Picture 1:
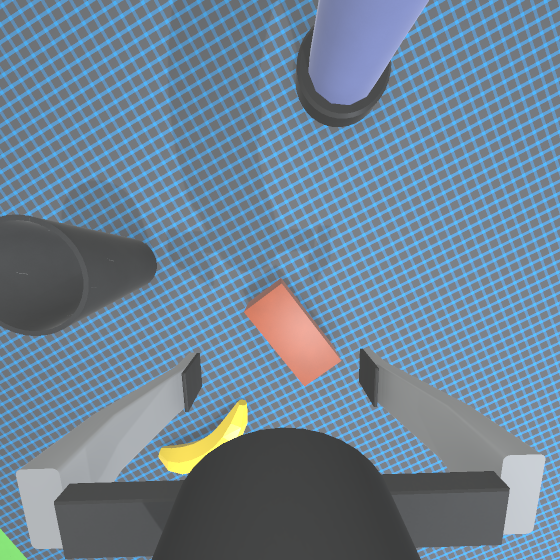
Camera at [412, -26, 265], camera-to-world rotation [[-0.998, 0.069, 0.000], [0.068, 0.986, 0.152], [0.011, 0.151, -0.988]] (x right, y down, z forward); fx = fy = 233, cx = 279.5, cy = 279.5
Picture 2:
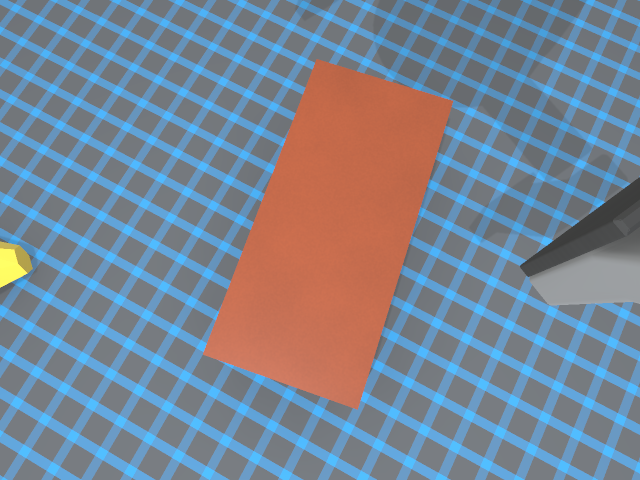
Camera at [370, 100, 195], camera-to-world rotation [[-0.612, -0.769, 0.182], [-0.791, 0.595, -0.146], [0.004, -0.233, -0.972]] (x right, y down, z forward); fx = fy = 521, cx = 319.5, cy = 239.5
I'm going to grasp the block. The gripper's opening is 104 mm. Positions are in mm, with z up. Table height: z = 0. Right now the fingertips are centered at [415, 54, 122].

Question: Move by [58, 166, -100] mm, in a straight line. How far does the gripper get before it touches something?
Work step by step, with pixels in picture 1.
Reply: Path of the gripper's tip: [280, 367] to [240, 456]
Height above the table: 122 mm to 22 mm
After 190 mm, a finger hits the banana at [196, 457].
Answer: About 190 mm
